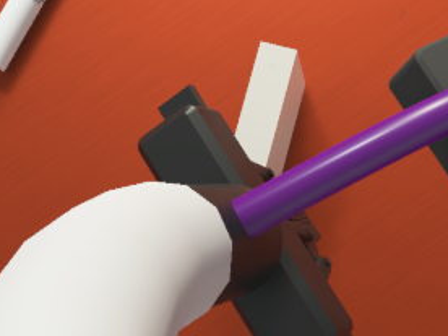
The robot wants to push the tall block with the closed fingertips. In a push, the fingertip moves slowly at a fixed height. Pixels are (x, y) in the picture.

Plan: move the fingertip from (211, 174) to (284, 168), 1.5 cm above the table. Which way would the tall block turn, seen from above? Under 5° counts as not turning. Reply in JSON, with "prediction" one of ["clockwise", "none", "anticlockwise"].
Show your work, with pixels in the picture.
In the picture, it goes mostly right.
The center of mass is at (270, 117). Projected to the push's height, it's at (273, 125).
The push's line passes below the center of mass.
Pushing right, below the center of mass, turns it counterclockwise.
Answer: {"prediction": "anticlockwise"}
